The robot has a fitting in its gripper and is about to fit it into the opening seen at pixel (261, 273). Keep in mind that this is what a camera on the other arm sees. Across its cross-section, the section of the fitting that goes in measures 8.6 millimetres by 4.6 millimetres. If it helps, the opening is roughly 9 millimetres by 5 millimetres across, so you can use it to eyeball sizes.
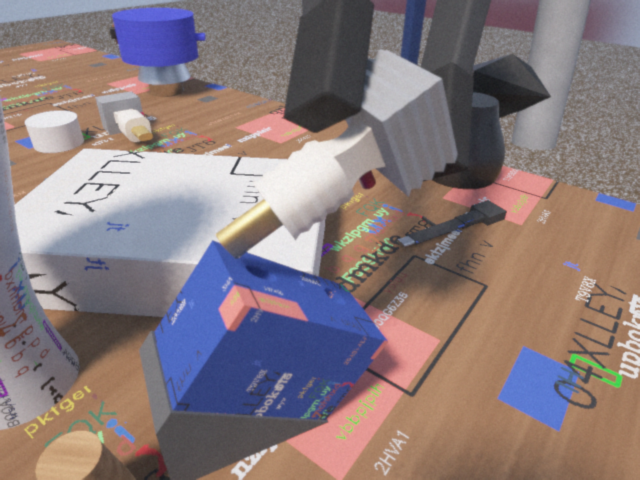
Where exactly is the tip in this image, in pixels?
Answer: (225, 247)
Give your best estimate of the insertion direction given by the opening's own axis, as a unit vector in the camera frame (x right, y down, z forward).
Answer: [-0.56, 0.80, 0.23]
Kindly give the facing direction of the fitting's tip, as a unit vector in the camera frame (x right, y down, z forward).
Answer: [-0.80, 0.59, -0.07]
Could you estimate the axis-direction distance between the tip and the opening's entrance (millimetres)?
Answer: 3.6 mm
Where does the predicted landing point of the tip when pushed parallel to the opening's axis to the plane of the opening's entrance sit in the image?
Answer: (218, 259)
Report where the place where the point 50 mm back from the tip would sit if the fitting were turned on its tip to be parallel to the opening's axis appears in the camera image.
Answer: (350, 52)
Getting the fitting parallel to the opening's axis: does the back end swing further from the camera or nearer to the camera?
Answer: nearer
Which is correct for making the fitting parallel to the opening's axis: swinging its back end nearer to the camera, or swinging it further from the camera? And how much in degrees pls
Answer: nearer, 15.2°
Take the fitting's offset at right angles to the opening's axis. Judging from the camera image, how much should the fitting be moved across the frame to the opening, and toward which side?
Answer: 10.4 mm toward the right
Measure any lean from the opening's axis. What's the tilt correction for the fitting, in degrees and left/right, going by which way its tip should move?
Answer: 20.5° right
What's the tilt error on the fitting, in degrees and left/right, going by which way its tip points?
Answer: 20.5° left
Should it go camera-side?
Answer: No.
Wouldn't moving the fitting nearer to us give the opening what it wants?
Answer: No
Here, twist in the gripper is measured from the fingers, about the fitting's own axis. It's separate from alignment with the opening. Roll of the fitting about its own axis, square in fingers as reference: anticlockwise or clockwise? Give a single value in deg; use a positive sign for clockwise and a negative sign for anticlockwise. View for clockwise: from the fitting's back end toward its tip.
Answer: -9.2
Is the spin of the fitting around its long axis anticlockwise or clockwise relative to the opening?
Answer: anticlockwise
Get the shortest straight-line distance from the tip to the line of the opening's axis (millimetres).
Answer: 12.6 mm
